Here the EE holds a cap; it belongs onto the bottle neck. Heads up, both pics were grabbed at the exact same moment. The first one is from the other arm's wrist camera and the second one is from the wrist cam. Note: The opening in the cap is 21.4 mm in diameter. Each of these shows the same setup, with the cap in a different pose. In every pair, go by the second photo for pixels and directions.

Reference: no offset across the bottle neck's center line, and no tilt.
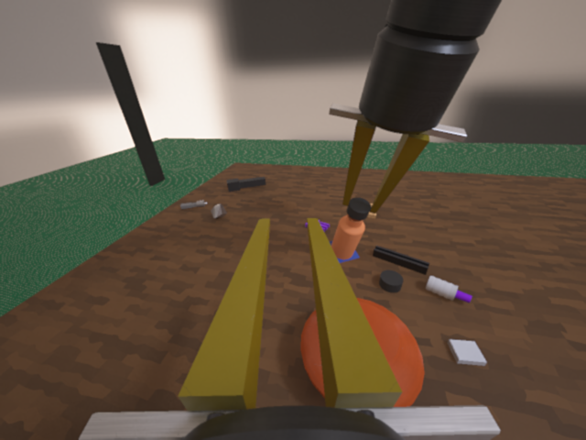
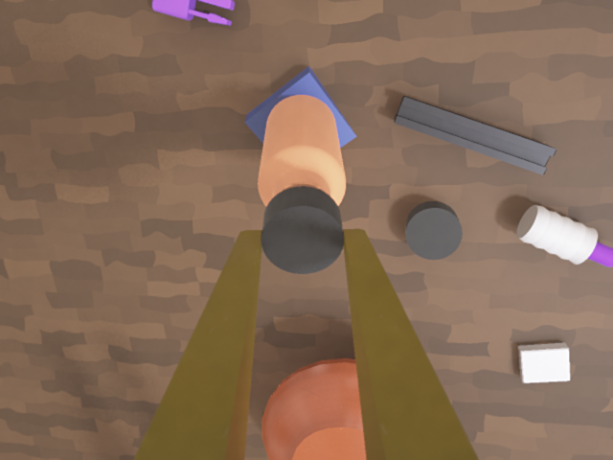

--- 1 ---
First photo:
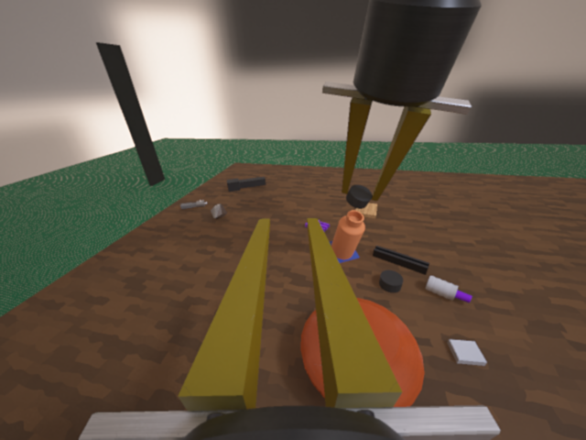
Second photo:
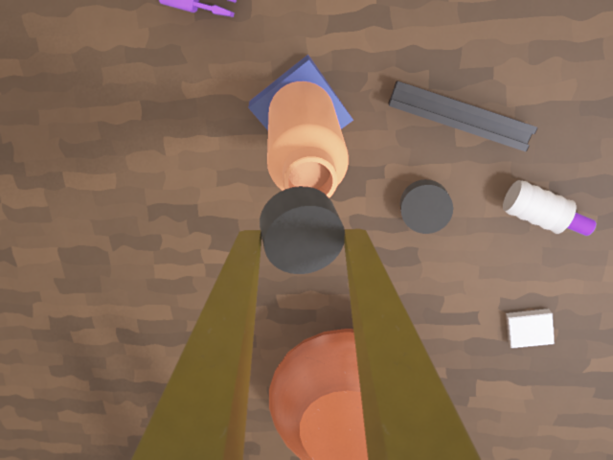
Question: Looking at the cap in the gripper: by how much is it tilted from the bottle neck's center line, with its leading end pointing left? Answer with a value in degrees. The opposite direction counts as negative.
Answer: 8.0
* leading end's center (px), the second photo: (297, 219)
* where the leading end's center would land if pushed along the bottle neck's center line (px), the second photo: (295, 184)
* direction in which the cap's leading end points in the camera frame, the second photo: [-0.19, -0.55, 0.81]

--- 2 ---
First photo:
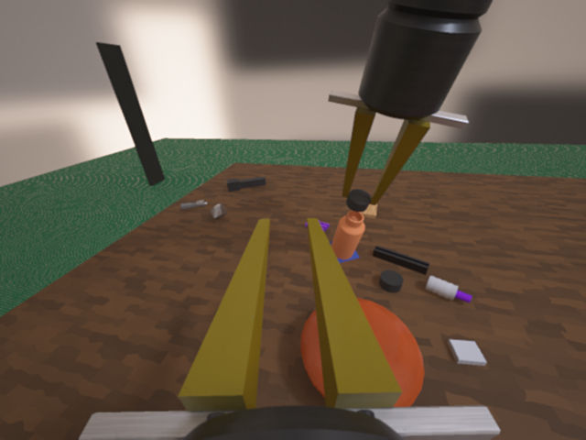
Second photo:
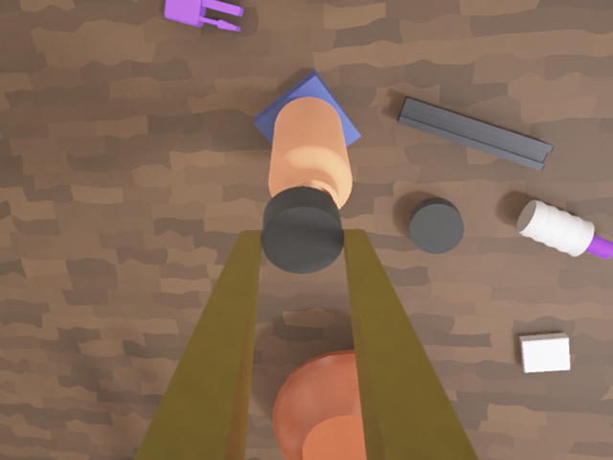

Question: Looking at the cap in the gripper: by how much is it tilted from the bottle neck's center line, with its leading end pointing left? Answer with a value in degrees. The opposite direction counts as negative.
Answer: 1.8
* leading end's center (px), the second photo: (301, 219)
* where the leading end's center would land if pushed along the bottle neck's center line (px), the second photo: (301, 196)
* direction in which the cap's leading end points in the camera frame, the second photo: [-0.05, -0.57, 0.82]

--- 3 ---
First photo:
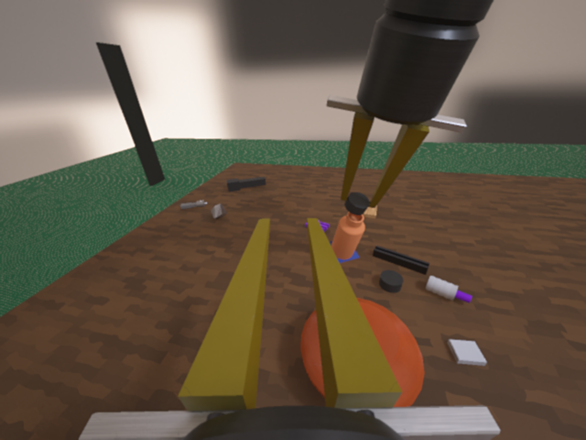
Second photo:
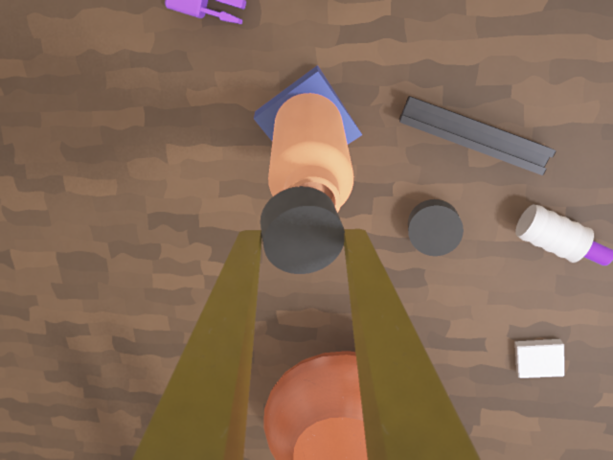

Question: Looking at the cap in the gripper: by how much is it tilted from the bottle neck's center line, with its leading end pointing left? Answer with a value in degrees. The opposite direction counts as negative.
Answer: 8.4
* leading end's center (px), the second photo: (298, 219)
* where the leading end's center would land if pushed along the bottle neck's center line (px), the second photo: (298, 200)
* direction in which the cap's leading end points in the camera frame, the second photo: [-0.16, -0.55, 0.82]
